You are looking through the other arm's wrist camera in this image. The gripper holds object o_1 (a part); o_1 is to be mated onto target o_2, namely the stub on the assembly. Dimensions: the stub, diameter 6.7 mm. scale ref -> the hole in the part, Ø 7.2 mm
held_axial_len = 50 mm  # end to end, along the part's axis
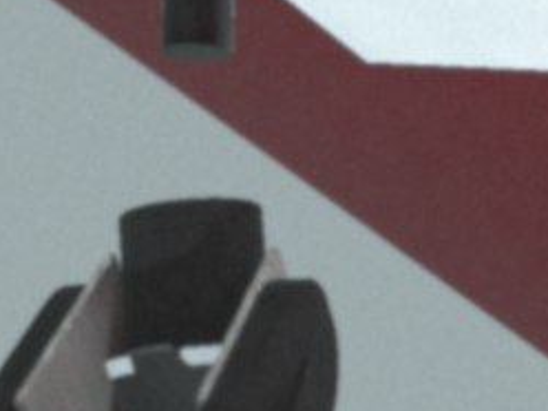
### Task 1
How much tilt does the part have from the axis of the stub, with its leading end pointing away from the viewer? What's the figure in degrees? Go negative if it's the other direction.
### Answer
3

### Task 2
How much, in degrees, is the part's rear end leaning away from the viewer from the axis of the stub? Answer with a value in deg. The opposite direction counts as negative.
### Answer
-3

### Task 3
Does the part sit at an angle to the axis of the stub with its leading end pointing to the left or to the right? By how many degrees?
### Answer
6° left
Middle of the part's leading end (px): (190, 211)
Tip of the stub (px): (196, 52)
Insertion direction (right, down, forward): [0.02, -0.99, 0.16]
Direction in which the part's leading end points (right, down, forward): [-0.10, -0.97, 0.20]
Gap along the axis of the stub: 14.9 mm
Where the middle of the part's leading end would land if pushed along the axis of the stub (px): (196, 50)
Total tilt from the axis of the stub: 7°
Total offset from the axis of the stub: 0.8 mm
